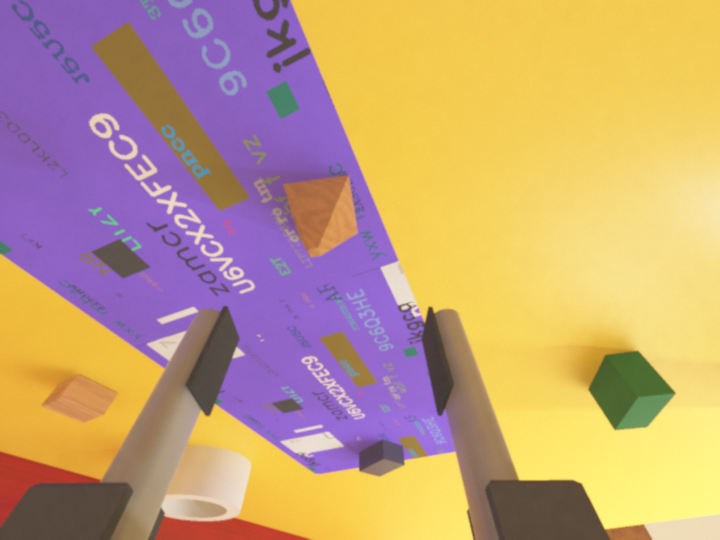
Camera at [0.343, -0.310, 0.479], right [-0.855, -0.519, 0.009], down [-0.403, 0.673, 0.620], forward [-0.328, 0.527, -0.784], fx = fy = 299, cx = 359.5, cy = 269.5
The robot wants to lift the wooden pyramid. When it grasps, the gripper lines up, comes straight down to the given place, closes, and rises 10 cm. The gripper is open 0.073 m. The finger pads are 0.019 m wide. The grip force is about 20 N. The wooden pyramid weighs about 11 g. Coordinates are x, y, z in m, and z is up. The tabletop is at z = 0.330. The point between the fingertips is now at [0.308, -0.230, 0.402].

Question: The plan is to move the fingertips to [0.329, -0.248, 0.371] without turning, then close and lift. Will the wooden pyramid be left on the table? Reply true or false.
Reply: true
